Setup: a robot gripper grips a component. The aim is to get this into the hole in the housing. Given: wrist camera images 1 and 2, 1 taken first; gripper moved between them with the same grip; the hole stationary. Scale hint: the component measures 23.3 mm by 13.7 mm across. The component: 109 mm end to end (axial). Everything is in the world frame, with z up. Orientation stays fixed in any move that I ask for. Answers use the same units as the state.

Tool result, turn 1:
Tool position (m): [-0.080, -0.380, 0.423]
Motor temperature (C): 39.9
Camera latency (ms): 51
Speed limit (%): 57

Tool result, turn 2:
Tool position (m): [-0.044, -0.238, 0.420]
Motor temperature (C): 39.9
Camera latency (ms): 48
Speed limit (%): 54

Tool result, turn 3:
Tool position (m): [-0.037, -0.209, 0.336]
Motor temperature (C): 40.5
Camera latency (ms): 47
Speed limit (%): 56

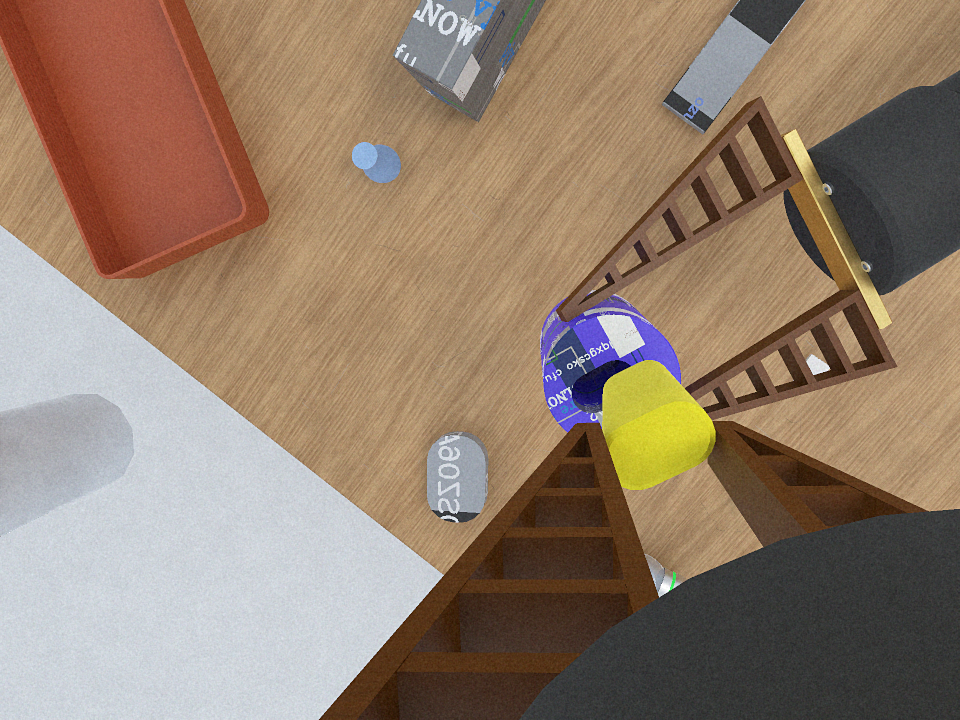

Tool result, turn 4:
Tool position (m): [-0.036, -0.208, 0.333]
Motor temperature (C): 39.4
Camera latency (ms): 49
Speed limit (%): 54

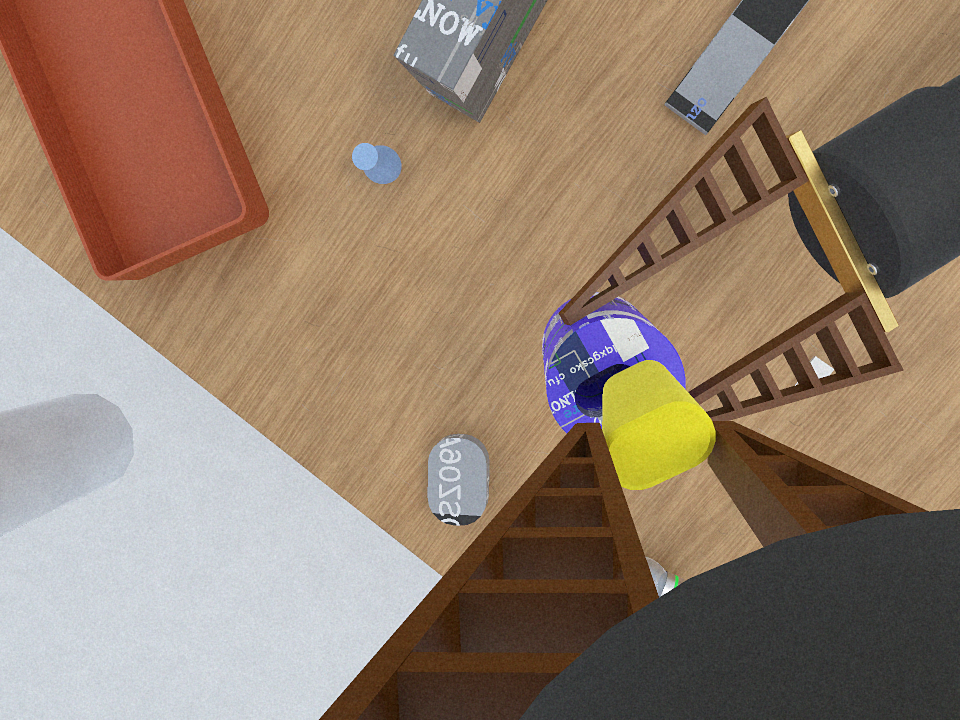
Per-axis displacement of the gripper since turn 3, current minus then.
[0.001, 0.001, -0.003]

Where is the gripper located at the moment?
[-0.036, -0.208, 0.333]

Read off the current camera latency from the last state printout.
49 ms
